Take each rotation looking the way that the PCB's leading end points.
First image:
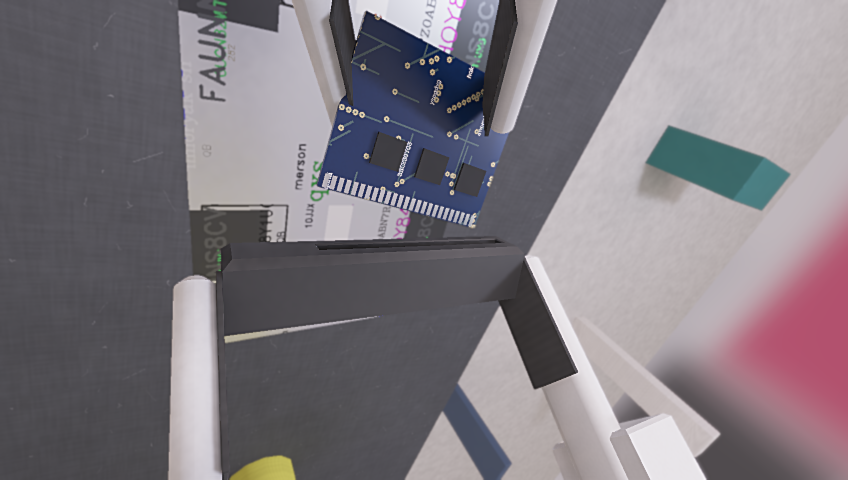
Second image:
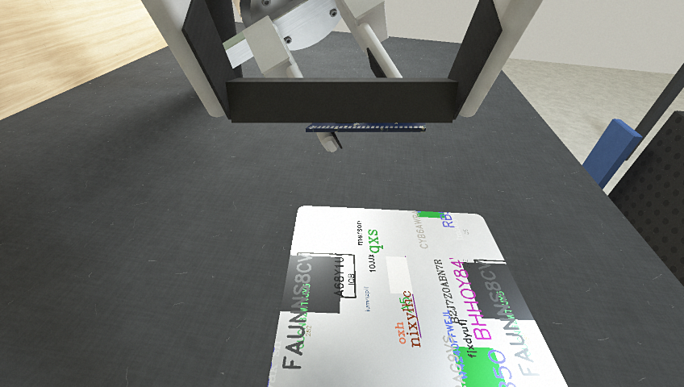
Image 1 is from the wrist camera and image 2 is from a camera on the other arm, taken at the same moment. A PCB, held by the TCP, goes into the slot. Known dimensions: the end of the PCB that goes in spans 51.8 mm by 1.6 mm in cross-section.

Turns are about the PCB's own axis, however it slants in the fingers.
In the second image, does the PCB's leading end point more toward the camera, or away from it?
toward
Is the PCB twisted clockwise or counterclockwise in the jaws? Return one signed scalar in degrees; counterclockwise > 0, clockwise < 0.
26
